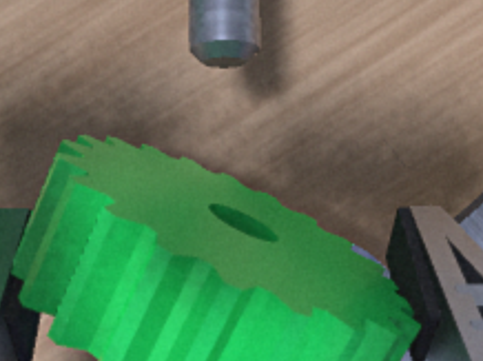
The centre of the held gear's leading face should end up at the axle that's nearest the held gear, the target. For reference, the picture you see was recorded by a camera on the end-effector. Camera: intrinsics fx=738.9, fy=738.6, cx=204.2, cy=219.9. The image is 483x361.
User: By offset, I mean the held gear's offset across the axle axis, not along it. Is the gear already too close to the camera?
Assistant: Yes
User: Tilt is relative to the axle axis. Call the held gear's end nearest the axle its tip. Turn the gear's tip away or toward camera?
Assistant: away
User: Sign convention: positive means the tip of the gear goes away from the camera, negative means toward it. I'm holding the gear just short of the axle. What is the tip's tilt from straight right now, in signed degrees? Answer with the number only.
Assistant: -17
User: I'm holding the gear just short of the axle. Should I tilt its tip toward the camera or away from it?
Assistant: Away from the camera.
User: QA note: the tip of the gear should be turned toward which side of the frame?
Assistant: Left
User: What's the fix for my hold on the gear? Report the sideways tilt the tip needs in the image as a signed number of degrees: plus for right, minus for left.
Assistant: -26°
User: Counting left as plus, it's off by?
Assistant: -2.5 mm
